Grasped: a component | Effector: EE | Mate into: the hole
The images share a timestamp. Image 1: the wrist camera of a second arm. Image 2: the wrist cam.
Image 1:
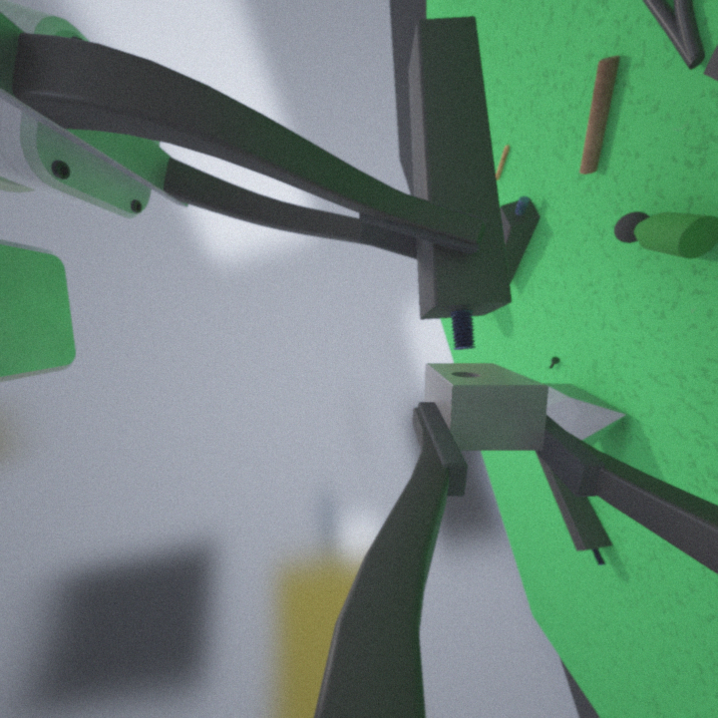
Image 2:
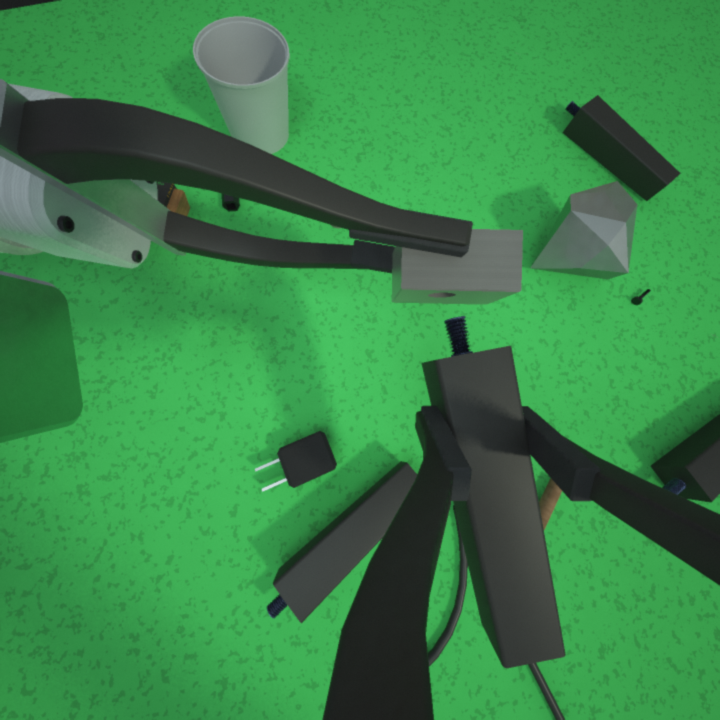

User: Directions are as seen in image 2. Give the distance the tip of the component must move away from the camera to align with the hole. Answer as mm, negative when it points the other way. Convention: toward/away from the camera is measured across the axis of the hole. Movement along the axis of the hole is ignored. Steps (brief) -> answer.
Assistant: Image 2: tip at (454, 318), hole at (441, 295)
Image 1: tip at (464, 349), hole at (465, 374)
Let g be the gap along the axis, d the offset away from image 2's camera, and s the offset to the right in image 2
s ≈ 4.5 mm
In image 2 it looks 8.4 mm out along the axis: 0.98 g + 0.18 d = 8.4
In image 1 it looks -0.7 mm across the axis (right is positive): 0.83 d - 0.55 s = -0.7
Solving: g = 8.2 mm, d = 2.1 mm
So: -2.1

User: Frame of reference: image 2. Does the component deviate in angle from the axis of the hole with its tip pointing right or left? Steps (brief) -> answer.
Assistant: Tip at (454, 318)
50 mm back along its center line: (483, 457)
If it were straight, that would be at (451, 457)
The difference has a component of 31.7 px right
At about 2.96 px/mm, that's 31.7 / 2.96 = 10.7 mm
Its back end leans asin(10.7 / 50) = 12° that way, so its tip points left
So: Left

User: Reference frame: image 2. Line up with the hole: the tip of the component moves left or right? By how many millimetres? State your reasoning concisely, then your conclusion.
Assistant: Tip at (454, 318), hole at (441, 295)
Gap along the axis ≈ 8.1 mm
Pushed straight in, it lands at (454, 295)
Its miss has a component of 13.2 px right
Scale that way ≈ 2.9 px/mm
Offset = 13.2 / 2.9 = 4.6 mm
So: 4.6 mm left

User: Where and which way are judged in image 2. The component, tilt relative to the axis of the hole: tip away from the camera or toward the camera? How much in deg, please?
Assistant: 0°

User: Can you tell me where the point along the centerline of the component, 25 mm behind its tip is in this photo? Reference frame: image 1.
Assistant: (458, 278)

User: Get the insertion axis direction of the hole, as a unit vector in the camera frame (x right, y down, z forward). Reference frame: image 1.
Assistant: [0.00, 0.99, 0.15]

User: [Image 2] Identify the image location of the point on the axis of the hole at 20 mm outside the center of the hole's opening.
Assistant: (440, 351)

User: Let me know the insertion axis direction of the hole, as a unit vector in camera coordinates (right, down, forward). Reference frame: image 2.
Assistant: [0.02, -1.00, -0.01]

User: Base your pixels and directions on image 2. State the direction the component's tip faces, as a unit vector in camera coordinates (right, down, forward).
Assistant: [-0.19, -0.98, 0.05]

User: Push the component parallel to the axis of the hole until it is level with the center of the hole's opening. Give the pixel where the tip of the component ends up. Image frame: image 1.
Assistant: (463, 371)
